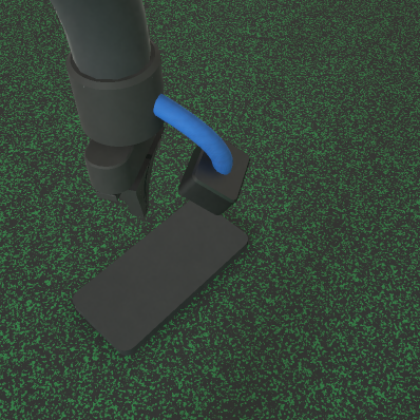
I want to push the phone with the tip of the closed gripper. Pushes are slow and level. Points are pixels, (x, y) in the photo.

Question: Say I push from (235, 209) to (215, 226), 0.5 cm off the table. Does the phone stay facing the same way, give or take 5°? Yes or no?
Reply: Yes
